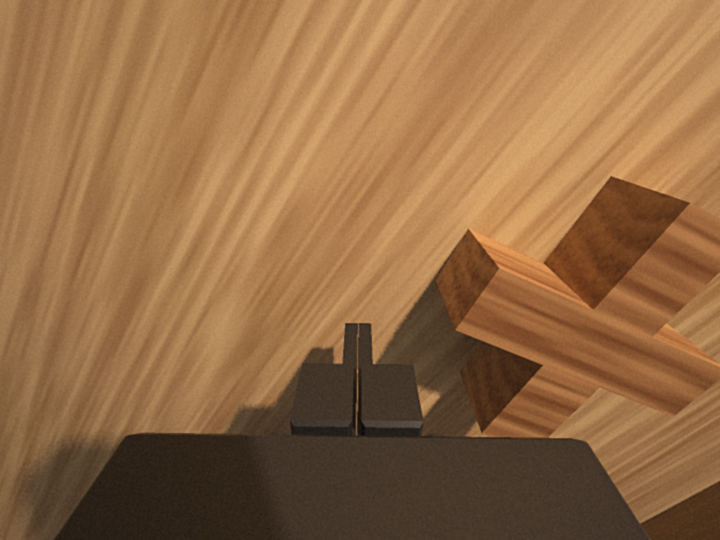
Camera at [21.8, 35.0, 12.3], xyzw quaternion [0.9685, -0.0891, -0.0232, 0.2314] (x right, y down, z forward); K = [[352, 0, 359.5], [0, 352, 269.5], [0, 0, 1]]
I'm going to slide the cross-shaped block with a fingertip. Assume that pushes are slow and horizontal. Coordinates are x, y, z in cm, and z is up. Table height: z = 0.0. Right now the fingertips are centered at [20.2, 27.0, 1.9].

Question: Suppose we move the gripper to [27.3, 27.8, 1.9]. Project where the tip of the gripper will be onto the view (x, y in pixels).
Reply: [557, 289]

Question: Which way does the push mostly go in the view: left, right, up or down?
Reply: right

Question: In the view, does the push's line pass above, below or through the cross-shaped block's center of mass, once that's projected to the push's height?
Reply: Above it

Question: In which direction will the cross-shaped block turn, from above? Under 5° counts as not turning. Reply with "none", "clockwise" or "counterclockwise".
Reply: clockwise
